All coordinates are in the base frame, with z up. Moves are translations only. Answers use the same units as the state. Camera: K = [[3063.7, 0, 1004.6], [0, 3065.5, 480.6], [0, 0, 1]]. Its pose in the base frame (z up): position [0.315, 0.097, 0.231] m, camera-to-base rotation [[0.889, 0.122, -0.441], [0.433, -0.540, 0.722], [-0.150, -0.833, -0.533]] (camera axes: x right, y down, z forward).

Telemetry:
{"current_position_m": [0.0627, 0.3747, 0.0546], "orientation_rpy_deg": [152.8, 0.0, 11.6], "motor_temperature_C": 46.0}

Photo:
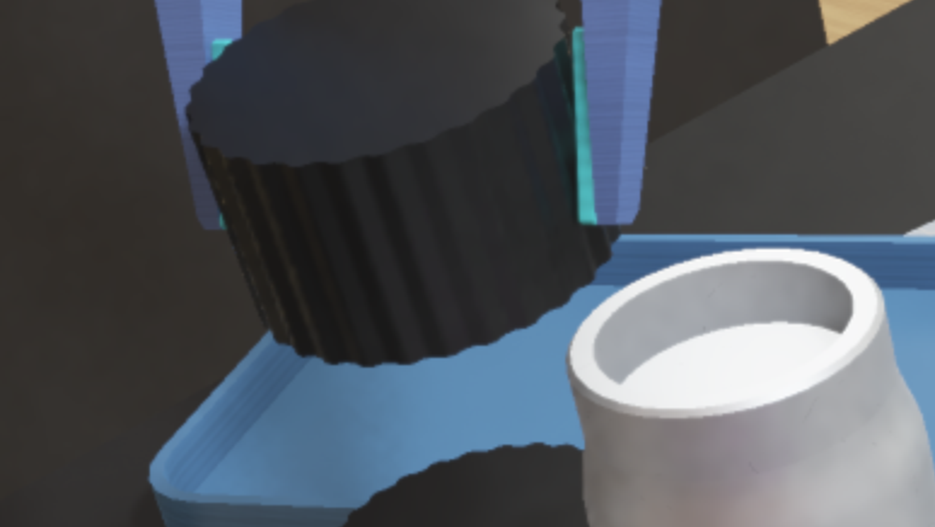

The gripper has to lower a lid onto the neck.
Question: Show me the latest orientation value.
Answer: [152.8, 0.0, 11.6]
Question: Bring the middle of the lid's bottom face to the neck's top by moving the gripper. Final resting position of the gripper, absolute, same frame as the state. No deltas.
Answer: [0.1041, 0.3779, 0.0470]
